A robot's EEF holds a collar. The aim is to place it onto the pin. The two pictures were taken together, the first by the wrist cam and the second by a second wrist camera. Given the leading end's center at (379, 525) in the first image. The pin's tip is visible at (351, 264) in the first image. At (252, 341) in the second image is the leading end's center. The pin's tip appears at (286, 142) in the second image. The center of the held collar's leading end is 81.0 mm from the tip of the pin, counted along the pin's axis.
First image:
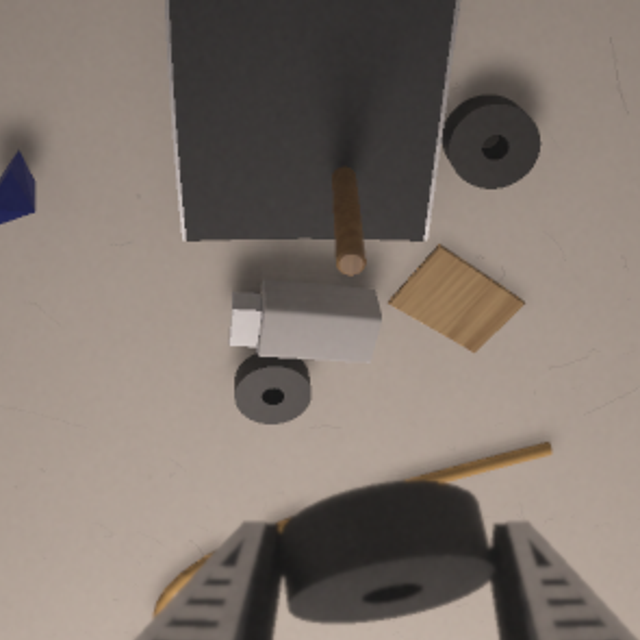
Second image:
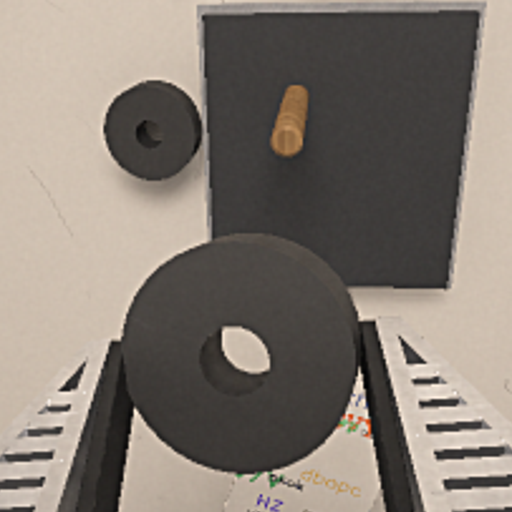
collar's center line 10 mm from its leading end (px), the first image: (392, 592)
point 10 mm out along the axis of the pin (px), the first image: (353, 286)
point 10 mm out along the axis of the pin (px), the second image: (283, 154)
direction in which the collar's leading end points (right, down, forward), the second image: [0.23, -0.22, 0.95]
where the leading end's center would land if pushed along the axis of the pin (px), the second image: (286, 169)
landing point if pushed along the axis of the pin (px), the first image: (352, 241)
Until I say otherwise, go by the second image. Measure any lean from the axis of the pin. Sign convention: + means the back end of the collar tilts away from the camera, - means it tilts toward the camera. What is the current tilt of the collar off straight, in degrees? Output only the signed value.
-13
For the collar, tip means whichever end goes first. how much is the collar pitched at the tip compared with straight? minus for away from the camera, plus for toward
-13°
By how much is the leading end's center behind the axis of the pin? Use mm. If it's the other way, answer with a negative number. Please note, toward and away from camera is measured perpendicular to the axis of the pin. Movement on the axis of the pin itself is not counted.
+6
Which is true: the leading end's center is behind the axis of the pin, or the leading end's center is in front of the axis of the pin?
behind
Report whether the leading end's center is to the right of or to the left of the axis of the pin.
right
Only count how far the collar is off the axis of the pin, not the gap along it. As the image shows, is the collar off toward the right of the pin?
Yes
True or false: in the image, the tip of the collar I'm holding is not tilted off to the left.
True
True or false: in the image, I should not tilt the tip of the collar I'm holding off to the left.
False
